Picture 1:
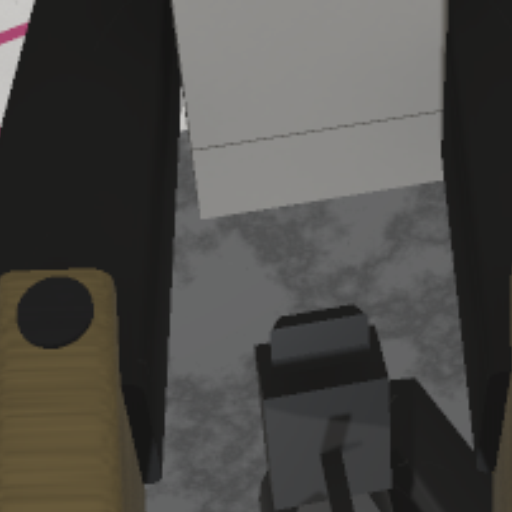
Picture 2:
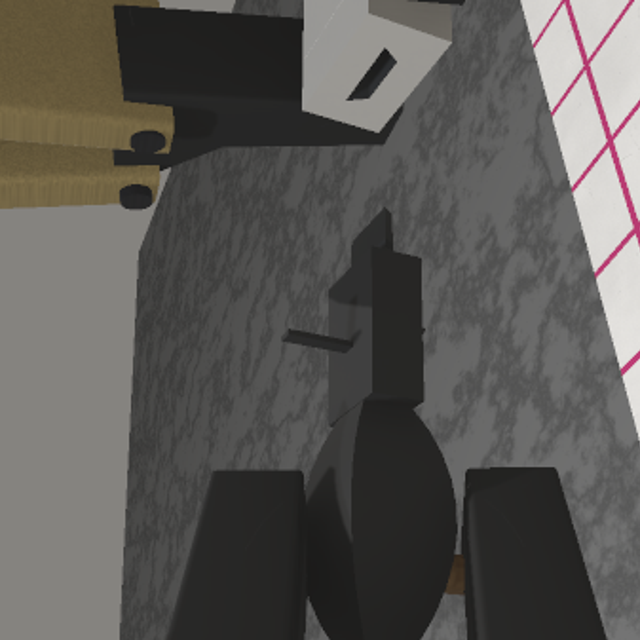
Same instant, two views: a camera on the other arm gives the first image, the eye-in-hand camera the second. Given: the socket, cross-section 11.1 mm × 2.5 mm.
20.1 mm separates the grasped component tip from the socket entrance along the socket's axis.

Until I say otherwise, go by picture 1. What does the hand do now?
It's lined up and straight, so push it straight in.
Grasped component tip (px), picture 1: (317, 316)
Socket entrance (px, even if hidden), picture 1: (312, 151)
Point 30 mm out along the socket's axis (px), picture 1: (327, 385)
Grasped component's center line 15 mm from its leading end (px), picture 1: (324, 419)
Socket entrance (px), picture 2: (373, 77)
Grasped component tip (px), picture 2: (373, 225)
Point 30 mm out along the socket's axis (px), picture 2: (375, 300)
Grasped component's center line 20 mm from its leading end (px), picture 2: (374, 385)
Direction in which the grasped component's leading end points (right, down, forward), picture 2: [-0.01, -0.95, 0.31]
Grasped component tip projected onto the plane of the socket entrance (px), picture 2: (372, 80)
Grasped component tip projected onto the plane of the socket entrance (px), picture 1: (306, 152)
